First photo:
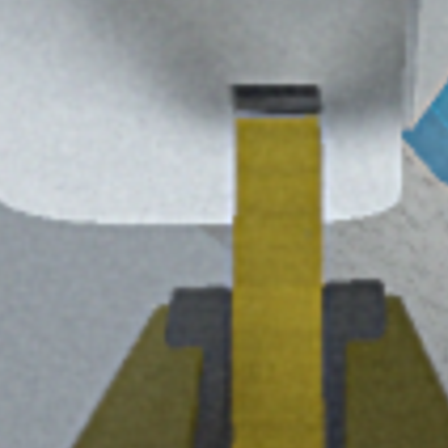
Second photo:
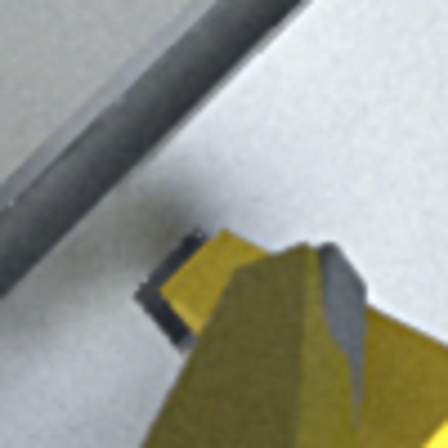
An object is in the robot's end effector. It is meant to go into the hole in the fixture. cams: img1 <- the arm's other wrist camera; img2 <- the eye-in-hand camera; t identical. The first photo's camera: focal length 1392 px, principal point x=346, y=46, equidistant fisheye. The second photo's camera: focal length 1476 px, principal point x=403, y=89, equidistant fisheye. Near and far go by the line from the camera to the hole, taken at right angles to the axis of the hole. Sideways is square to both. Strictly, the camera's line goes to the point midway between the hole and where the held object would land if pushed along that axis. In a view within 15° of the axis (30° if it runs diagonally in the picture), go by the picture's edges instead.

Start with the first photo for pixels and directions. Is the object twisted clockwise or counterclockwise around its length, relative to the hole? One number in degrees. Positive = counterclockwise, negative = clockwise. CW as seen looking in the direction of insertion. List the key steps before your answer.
Across its leading end, its midline runs from x=238, y=132 to x=320, y=131
Matched to the hole, that would run from x=238, y=133 to x=320, y=131
So it's rolled about 0°
So: 0

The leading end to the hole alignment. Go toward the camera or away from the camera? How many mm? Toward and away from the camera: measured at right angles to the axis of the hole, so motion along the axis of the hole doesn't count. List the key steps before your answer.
The first photo: leading end at x=279, y=132, hole at x=275, y=99
The second photo: leading end at x=215, y=288, hole at x=190, y=292
Let g be the gap along the axis, d the offset away from the first photo's camera, and s the offset to the right in the first photo
s ≈ 0.4 mm
In the first photo it looks 3.3 mm out along the axis: 0.95 g + 0.31 d = 3.3
In the second photo it looks -1.4 mm across the axis (down is positive): -0.92 d - 0.39 s = -1.4
Solving: g = 3.0 mm, d = 1.4 mm
So: Toward, 1.4 mm

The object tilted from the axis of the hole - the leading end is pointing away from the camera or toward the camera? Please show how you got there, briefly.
If it were straight, the object would be seen about 73° from end-on
It's seen about 71° from end-on
Its tail end leans 73 - 71 = 2° toward the camera, so its leading end points away from the camera
So: Away
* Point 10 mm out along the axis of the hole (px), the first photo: x=274, y=195
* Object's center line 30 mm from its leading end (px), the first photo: x=280, y=426
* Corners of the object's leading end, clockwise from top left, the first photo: x=234, y=118, x=319, y=116, x=322, y=144, x=242, y=146
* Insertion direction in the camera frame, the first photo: [-0.01, -0.94, 0.35]
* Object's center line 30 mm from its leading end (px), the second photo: x=406, y=402
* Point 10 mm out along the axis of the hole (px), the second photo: x=247, y=322
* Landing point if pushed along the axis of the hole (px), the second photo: x=198, y=280
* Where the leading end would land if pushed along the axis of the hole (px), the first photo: x=279, y=103
